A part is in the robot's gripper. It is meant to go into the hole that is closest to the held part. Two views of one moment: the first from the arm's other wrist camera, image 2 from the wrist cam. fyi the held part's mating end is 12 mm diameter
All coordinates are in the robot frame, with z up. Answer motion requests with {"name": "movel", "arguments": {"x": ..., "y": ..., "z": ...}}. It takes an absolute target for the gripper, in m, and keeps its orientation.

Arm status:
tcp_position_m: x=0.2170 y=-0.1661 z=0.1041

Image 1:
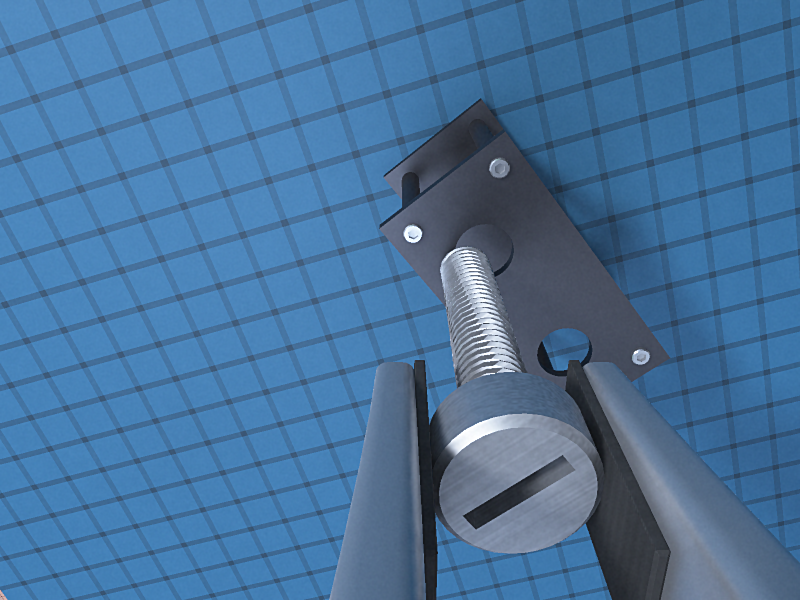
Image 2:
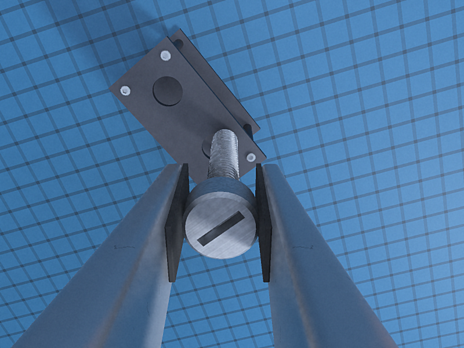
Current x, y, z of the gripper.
x=0.2170 y=-0.1661 z=0.1041
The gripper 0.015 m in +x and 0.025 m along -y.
{"name": "movel", "arguments": {"x": 0.2320, "y": -0.1911, "z": 0.1041}}
